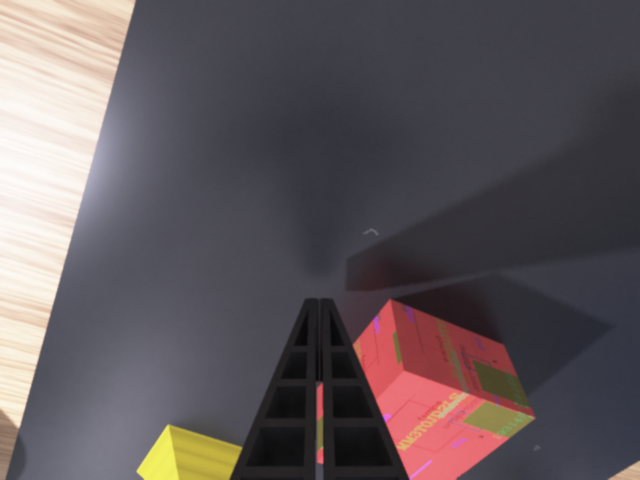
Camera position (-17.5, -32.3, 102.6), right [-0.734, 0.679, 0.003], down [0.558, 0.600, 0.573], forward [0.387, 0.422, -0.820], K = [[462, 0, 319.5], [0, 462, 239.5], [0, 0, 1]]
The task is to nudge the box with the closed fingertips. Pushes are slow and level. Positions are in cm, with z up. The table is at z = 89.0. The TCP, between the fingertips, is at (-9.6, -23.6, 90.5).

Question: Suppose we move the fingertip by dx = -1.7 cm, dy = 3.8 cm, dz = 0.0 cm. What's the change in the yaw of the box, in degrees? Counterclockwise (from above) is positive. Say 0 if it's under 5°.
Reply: -26
